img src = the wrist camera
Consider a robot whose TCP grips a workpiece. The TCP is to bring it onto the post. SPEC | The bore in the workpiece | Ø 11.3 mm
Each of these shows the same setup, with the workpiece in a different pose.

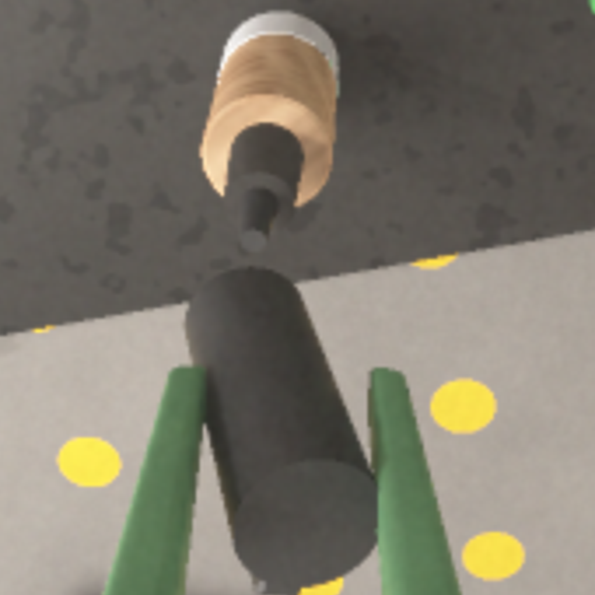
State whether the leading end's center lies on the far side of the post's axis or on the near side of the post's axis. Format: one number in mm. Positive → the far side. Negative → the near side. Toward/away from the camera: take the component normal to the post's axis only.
3
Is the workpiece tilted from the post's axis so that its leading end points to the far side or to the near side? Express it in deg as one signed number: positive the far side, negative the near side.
4

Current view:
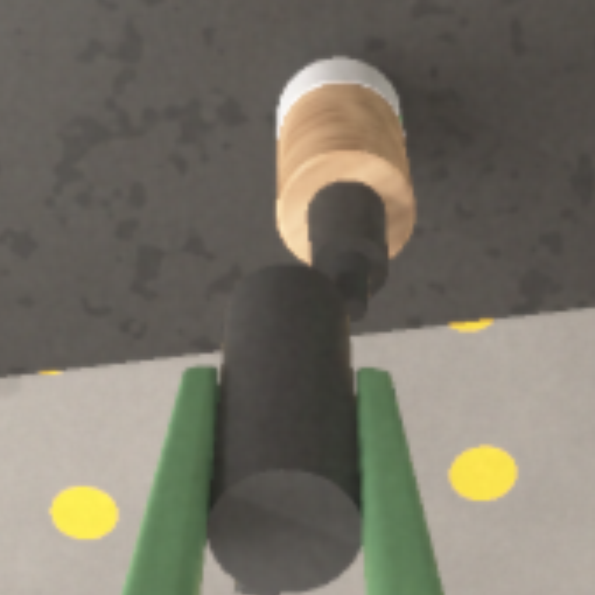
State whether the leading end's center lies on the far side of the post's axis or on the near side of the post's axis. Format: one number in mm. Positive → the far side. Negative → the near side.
0
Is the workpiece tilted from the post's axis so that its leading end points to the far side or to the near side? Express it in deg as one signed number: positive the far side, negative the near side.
0

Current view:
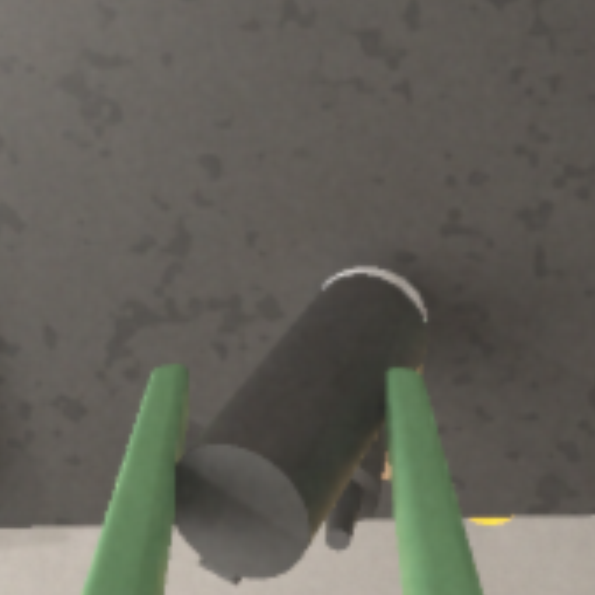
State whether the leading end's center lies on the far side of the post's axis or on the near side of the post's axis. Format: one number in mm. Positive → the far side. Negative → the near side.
-32

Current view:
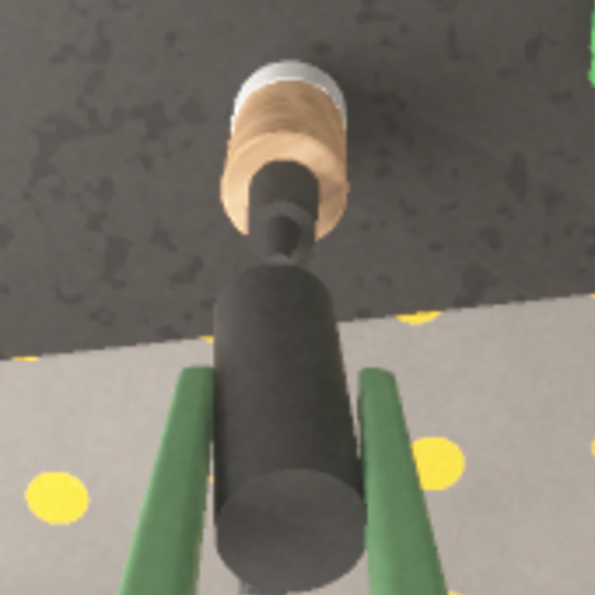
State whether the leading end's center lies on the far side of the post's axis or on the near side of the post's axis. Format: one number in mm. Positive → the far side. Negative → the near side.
-2
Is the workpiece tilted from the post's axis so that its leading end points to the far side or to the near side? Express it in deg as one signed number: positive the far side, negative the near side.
-3

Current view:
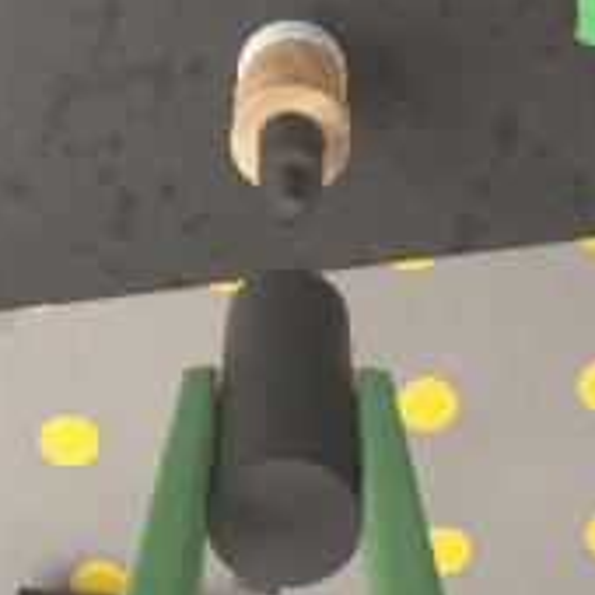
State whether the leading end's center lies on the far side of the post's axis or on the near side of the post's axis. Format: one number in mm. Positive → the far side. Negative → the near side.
0
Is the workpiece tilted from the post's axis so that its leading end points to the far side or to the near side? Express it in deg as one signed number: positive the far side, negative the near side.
0

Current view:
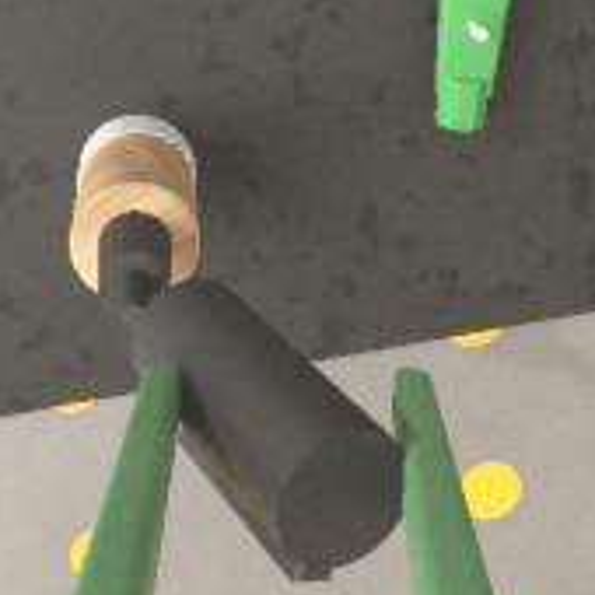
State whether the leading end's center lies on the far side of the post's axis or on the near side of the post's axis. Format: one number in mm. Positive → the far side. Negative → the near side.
-3
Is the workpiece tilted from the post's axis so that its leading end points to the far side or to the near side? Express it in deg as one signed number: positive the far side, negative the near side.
-1
